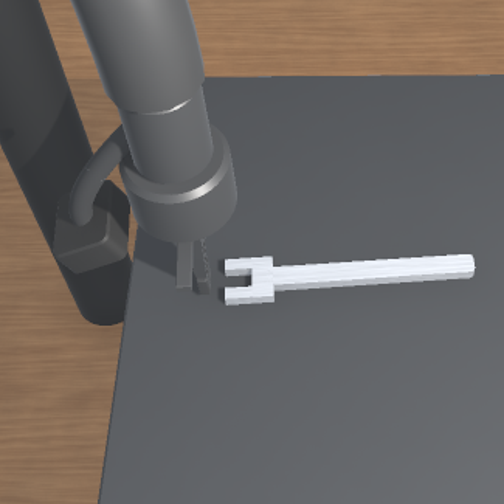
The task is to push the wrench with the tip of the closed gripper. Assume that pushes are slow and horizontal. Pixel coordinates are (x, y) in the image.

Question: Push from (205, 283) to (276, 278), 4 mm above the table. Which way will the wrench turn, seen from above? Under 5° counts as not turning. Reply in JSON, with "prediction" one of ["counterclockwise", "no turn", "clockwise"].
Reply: {"prediction": "no turn"}
